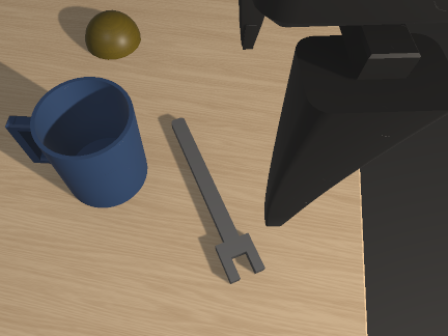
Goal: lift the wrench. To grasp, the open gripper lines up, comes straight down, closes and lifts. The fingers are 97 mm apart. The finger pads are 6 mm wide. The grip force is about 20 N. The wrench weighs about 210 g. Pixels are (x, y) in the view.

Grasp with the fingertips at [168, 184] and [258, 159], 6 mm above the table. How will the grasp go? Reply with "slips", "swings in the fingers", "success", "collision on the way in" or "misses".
success
